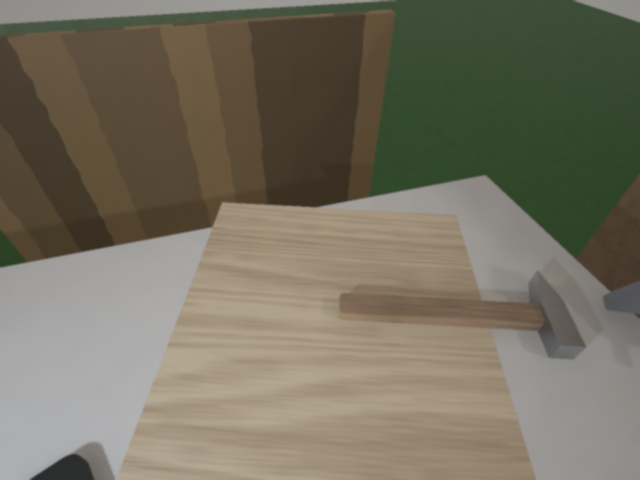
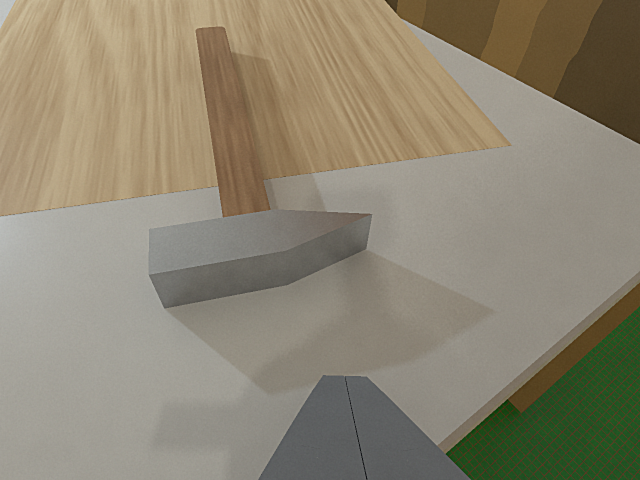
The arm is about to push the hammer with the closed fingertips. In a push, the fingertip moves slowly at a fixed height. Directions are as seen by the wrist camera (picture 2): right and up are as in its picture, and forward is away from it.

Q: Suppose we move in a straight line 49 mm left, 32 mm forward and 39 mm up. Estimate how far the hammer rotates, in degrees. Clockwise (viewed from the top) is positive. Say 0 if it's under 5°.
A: 19
